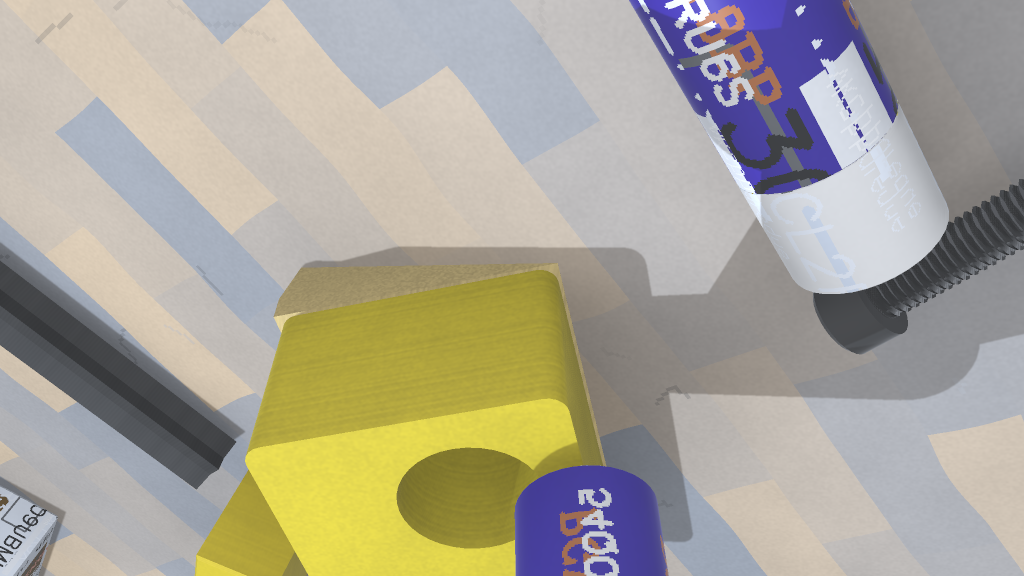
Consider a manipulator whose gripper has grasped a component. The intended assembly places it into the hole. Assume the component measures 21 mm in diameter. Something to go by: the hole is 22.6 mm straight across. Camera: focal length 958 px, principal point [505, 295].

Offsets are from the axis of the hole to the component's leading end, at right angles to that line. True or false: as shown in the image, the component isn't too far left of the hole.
True
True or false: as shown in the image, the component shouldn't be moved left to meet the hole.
False
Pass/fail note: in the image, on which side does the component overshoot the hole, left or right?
Right
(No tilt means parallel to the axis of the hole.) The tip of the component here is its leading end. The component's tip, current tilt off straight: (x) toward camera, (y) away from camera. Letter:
x
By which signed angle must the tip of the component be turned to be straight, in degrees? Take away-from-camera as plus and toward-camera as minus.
+4°
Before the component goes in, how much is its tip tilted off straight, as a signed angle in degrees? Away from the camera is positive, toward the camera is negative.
-4°
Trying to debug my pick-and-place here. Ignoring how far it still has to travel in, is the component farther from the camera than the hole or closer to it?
Closer
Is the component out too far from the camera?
No
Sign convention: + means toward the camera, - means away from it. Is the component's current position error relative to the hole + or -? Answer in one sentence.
The error is +.
